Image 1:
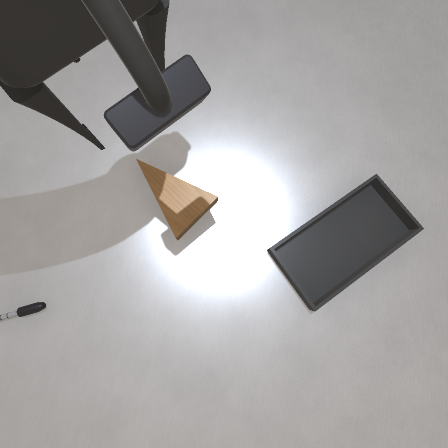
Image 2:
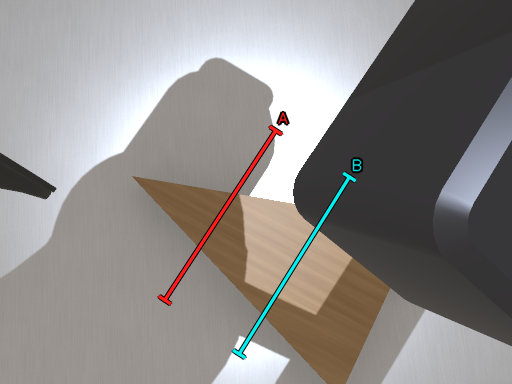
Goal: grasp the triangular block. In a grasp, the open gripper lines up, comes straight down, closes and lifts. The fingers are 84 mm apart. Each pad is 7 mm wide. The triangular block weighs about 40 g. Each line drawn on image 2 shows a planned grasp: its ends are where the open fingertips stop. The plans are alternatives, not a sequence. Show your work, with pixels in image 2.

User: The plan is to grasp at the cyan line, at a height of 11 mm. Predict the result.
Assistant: Open fingertips: (239, 354) and (349, 176)
Way in: clear.
The fingers overlap it by 6 mm from their tips.
Width at the pads: 50 mm
Once gripped, the pads press on it about 20° from head-on.
Weight: about 40 g
Center of mass: (293, 264), 1 mm horizontally from the middle of where it's gripped
The pads can hold that.
Answer: It's held firmly, and lifts cleanly.

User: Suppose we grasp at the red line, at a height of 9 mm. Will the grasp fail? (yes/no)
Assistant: Open fingertips: (164, 300) and (275, 130)
Way in: clear.
The fingers overlap it by 7 mm from their tips.
Width at the pads: 26 mm
Once gripped, the pads press on it about 20° from head-on.
Weight: about 40 g
Center of mass: (293, 264), 36 mm horizontally from the middle of where it's gripped
The pads can hold that.
Answer: no
